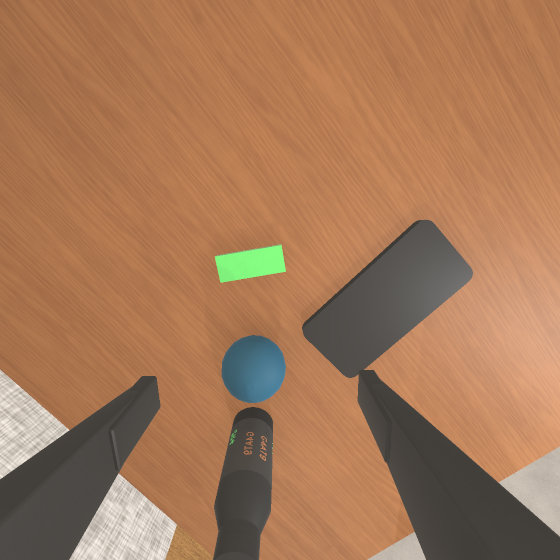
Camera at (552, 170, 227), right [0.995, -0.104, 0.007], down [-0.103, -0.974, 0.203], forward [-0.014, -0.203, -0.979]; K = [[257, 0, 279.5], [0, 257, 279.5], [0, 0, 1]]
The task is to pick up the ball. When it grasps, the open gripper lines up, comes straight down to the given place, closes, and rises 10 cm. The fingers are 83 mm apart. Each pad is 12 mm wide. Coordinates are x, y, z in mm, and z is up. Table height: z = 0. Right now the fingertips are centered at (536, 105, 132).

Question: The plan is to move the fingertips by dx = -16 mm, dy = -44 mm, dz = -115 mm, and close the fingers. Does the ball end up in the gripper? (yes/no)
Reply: yes

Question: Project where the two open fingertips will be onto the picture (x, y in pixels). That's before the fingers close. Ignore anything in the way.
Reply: (209, 356) and (302, 353)

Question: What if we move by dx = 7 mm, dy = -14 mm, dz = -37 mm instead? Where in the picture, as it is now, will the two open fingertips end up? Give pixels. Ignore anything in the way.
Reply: (205, 371) and (351, 368)

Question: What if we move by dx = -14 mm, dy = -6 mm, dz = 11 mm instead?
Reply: (112, 428) and (330, 422)

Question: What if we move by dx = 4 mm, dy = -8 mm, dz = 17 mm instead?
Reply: (152, 440) and (383, 434)

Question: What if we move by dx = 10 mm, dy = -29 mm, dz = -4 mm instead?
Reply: (198, 439) and (380, 434)
